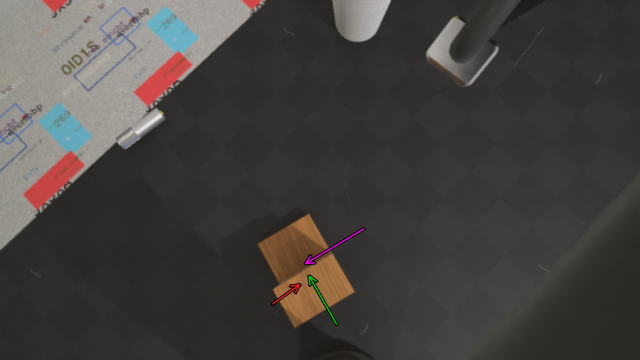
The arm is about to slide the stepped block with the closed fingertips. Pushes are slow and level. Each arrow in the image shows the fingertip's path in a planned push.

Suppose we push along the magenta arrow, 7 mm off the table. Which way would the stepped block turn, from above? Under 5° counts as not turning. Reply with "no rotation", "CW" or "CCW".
CCW
